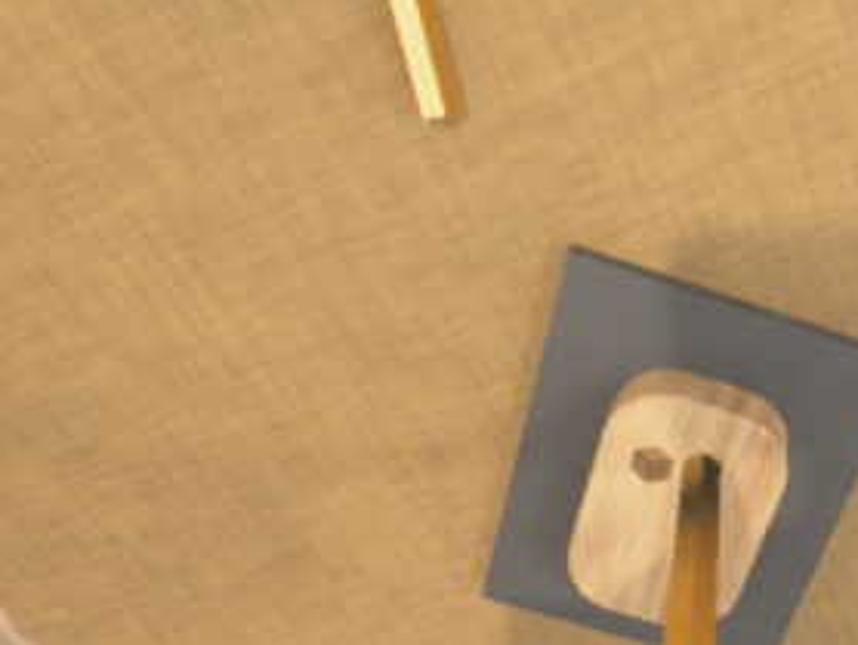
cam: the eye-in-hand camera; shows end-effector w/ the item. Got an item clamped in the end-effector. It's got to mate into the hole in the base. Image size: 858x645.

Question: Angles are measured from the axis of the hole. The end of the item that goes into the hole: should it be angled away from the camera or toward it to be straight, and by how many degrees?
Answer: Toward the camera, 4.0°
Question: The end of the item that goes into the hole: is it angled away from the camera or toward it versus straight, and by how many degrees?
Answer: Away from the camera, 4.0°
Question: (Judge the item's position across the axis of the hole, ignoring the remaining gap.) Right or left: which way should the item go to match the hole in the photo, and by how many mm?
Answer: Left, 8.8 mm
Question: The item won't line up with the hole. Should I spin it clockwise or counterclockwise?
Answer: Spin it 13.5° clockwise.
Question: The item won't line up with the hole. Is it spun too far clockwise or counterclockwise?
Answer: It's spun 13.5° too far counterclockwise.
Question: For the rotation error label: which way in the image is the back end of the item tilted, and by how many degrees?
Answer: Right, 1.6°
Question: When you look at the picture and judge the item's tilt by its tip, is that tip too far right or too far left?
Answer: The tip is too far left.
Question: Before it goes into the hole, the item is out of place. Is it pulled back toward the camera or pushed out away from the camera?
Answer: Pulled back
